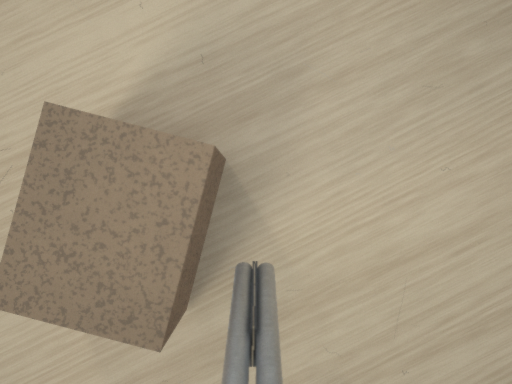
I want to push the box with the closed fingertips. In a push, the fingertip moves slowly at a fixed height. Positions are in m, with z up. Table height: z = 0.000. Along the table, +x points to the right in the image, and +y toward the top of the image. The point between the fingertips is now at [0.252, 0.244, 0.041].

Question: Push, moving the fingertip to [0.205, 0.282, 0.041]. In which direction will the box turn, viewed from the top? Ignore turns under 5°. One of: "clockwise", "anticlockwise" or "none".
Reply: anticlockwise
